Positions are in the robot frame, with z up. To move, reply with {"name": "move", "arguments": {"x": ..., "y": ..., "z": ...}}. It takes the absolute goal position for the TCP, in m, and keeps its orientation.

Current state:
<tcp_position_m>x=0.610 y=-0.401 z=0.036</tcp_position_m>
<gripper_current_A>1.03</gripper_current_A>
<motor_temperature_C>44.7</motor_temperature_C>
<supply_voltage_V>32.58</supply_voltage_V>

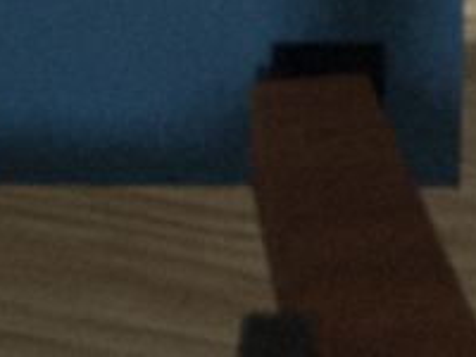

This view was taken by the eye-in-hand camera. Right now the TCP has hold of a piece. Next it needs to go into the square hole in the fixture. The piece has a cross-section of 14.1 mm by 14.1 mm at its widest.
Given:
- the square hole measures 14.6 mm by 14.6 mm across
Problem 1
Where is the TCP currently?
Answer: x=0.610 y=-0.401 z=0.036

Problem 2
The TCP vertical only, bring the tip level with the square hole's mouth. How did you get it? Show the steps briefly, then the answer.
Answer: Now at x=0.610 y=-0.401 z=0.036
Move by x=0.000 y=0.000 z=-0.005
x: 0.610 + 0.000 = 0.610
y: -0.401 + 0.000 = -0.401
z: 0.036 - 0.005 = 0.031
Final answer: {"name": "move", "arguments": {"x": 0.610, "y": -0.401, "z": 0.031}}

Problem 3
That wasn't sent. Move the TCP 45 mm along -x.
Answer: {"name": "move", "arguments": {"x": 0.565, "y": -0.401, "z": 0.036}}
